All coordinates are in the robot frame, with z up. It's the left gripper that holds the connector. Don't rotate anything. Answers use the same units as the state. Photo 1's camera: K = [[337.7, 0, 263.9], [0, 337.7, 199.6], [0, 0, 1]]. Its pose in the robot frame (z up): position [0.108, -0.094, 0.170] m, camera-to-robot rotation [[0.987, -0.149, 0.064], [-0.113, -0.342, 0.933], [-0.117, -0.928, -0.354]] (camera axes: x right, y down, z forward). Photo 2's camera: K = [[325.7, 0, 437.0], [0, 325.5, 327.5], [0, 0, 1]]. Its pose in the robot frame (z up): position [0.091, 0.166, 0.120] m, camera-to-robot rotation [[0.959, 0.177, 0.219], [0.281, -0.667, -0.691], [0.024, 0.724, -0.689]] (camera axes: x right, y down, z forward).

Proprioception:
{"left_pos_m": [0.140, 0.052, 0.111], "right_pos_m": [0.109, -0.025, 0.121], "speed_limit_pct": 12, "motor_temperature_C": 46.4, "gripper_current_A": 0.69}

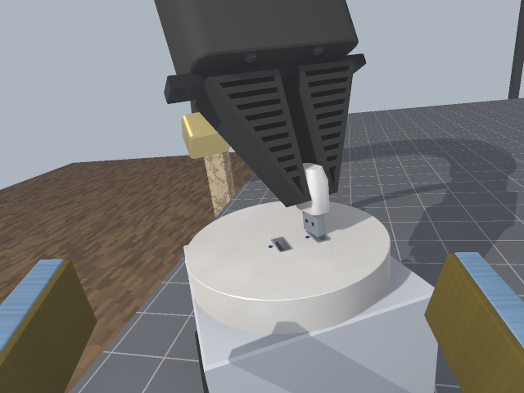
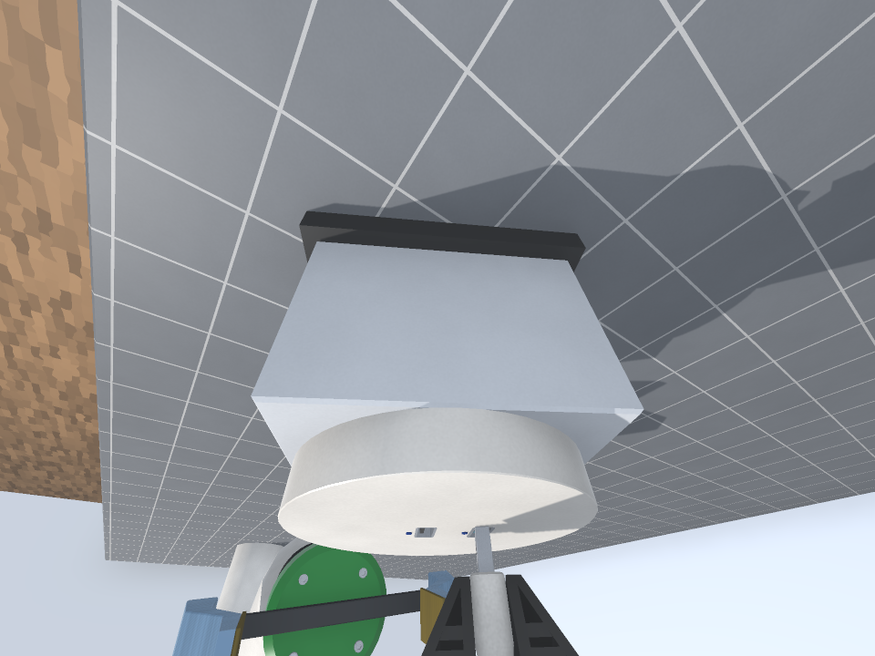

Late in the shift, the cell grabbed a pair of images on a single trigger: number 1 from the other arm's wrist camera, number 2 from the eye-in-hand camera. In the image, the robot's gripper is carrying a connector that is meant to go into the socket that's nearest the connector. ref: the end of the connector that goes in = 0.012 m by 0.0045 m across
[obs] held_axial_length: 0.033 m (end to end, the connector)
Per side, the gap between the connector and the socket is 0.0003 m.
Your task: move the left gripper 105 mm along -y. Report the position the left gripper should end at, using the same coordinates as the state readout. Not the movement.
[0.140, -0.053, 0.111]
